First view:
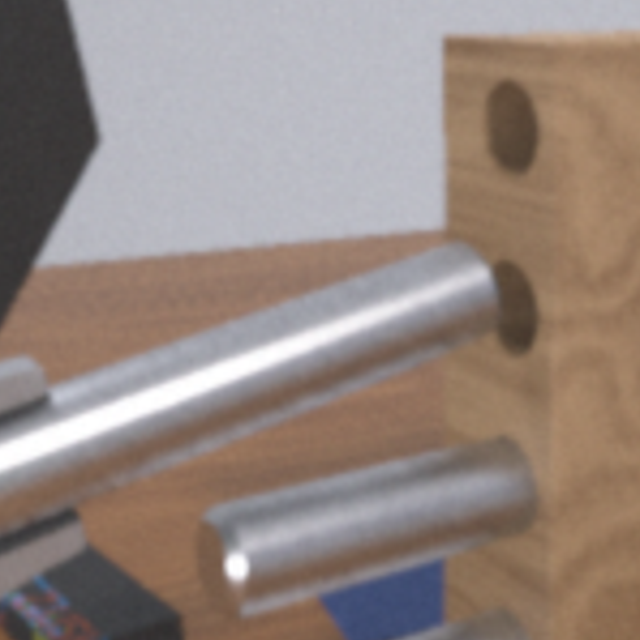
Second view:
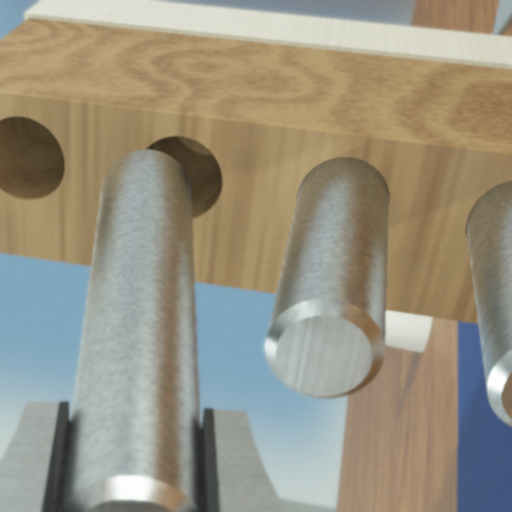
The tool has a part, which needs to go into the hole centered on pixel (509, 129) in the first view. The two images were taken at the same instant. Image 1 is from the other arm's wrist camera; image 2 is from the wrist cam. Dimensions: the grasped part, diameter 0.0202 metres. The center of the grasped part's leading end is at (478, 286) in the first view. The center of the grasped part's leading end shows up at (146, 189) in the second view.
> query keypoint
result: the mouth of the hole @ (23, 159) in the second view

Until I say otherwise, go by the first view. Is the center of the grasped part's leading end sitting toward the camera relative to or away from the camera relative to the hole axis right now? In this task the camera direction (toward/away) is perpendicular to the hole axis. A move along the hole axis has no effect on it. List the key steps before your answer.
The first view: tip at (478, 286), hole at (509, 129)
The second view: tip at (146, 189), hole at (23, 159)
Let g be the gap along the axis, d the offset away from the first view's camera, and s the offset downward in the first view
s ≈ 31.1 mm
In the first view it looks 8.7 mm out along the axis: 0.82 g + 0.57 d - 0.04 s = 8.7
In the second view it looks 24.4 mm across the axis (right is positive): 0.78 d + 0.63 s = 24.4
Solving: g = 7.8 mm, d = 6.2 mm
=> away
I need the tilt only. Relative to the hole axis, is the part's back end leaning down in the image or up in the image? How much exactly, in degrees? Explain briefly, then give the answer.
Tip at (478, 286)
50 mm back along its center line: (251, 373)
If it were straight, that would be at (247, 323)
The difference has a component of 52.2 px down in the image
At about 5.53 px/mm, that's 52.2 / 5.53 = 9.4 mm
Its back end leans asin(9.4 / 50) = 11° that way, so its tip points up in the image
=> down, 11 degrees
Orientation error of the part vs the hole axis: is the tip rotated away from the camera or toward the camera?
toward
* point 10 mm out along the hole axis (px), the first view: (468, 132)
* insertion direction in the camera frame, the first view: [0.80, -0.05, 0.59]
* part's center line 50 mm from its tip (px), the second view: (140, 307)
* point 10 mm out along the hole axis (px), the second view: (9, 175)
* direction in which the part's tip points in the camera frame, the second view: [0.03, -0.65, 0.76]
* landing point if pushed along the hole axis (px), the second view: (153, 176)
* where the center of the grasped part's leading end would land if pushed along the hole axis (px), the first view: (510, 281)
